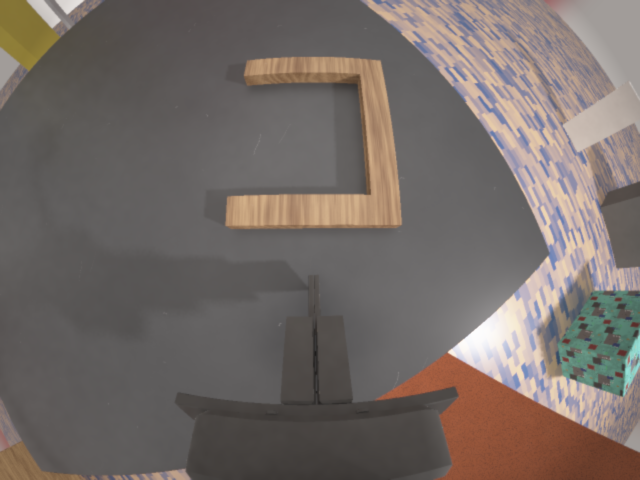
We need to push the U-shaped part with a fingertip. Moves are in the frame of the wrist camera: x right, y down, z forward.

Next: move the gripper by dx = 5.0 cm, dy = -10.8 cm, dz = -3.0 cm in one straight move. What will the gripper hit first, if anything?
Nothing

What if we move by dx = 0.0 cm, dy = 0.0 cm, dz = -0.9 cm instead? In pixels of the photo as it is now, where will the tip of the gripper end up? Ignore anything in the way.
[313, 286]

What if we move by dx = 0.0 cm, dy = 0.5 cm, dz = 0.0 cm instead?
[314, 292]

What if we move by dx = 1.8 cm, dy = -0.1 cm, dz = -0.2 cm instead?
[342, 283]

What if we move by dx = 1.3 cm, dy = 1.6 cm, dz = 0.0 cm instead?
[334, 308]

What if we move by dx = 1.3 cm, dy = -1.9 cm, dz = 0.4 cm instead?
[334, 254]
